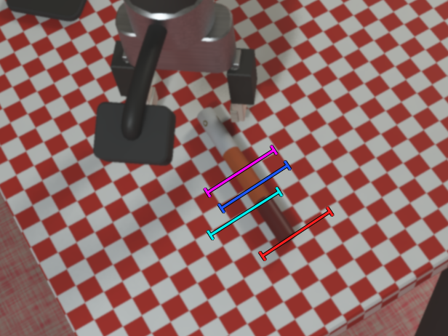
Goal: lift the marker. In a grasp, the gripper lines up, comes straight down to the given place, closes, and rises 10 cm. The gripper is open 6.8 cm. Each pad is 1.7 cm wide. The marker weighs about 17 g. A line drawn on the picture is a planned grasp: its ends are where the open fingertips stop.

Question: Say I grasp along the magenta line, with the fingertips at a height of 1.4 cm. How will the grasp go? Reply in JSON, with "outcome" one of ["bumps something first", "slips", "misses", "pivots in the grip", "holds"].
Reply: {"outcome": "slips"}
